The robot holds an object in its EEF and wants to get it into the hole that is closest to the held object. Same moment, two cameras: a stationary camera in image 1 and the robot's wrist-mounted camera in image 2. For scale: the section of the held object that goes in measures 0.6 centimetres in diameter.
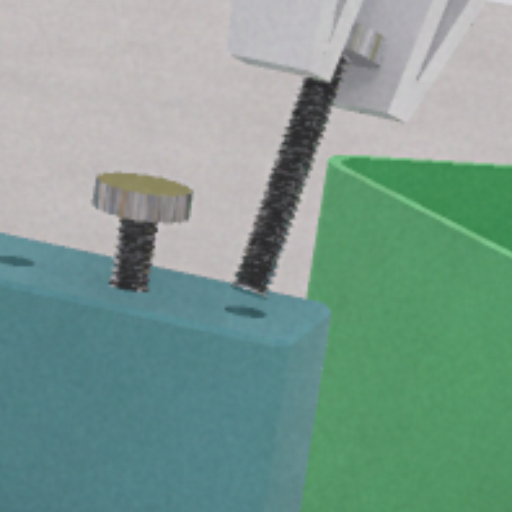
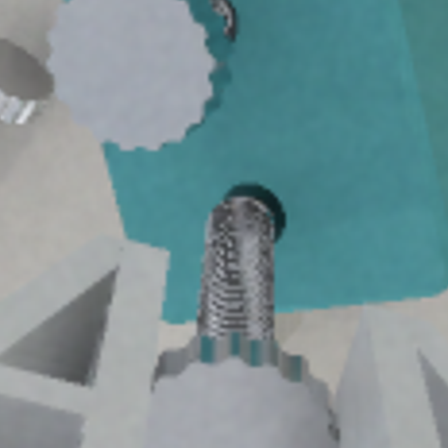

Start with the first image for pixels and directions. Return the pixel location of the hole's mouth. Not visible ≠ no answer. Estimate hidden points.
(246, 311)
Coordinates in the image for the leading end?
(248, 293)
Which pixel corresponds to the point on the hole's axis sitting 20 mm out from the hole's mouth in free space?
(267, 176)
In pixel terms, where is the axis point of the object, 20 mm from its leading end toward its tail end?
(293, 162)
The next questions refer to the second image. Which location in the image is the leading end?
(240, 226)
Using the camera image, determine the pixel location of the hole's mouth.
(252, 216)
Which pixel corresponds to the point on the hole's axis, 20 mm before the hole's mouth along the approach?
(159, 298)
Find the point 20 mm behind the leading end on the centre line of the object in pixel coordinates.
(235, 322)
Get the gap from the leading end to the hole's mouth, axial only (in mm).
3 mm
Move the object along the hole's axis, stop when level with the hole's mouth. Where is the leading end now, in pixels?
(252, 216)
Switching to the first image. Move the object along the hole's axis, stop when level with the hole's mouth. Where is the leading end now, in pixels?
(245, 311)
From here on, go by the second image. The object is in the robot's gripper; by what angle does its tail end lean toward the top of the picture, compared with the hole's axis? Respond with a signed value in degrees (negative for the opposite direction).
-1
